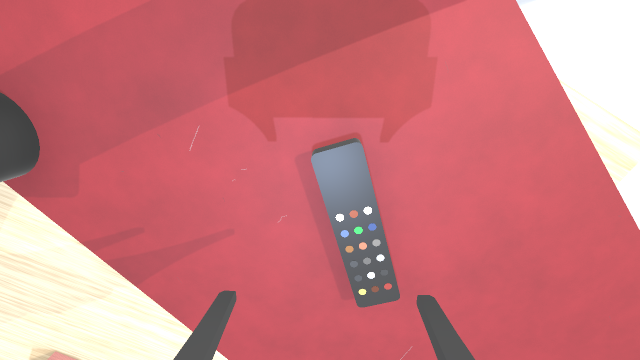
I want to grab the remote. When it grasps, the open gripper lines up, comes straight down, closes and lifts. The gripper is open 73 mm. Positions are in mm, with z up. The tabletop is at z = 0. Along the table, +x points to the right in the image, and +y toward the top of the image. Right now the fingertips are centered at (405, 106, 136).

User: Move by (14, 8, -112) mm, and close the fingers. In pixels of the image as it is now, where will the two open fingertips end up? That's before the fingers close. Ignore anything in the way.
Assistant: (298, 182) and (393, 183)

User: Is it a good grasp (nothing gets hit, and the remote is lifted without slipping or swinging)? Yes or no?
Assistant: No

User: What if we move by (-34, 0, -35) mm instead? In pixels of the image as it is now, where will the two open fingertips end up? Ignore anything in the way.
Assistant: (193, 245) and (331, 248)

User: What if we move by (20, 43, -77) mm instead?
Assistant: (301, 148) and (421, 149)
